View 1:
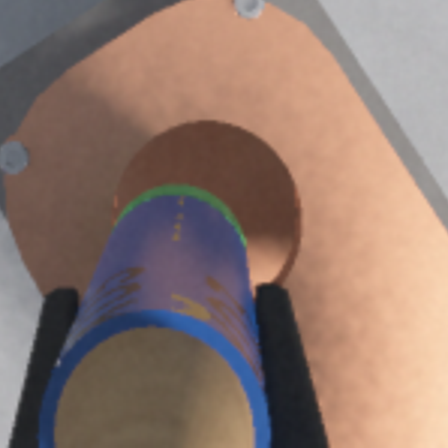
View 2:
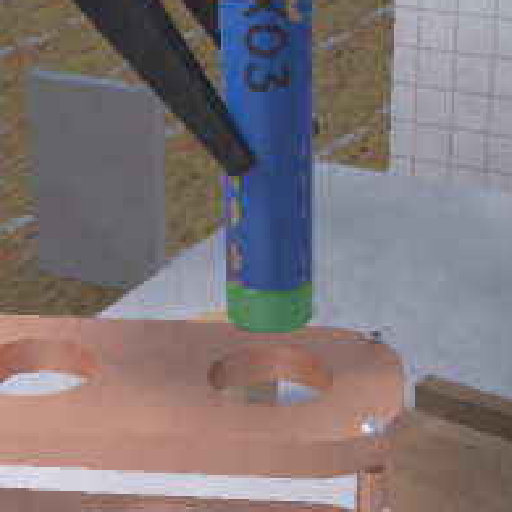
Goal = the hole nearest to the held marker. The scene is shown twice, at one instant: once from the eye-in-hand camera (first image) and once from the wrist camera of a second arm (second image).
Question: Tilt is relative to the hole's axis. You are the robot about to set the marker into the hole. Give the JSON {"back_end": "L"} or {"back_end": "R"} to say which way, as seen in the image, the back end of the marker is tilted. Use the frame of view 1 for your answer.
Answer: {"back_end": "L"}
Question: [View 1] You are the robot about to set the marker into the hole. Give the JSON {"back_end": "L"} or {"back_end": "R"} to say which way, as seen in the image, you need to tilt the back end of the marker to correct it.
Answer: {"back_end": "R"}
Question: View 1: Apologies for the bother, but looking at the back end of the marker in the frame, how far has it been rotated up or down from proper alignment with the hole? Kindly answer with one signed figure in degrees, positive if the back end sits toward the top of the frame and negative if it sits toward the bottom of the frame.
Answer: -2°
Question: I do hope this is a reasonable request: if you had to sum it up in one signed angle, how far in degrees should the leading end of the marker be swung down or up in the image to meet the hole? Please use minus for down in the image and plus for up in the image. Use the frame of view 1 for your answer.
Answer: -2°
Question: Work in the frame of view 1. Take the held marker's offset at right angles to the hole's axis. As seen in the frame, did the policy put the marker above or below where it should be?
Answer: Below
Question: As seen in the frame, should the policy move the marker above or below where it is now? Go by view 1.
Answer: Above
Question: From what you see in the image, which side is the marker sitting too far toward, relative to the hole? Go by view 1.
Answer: The left
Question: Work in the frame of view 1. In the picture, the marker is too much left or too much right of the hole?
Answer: Too much left
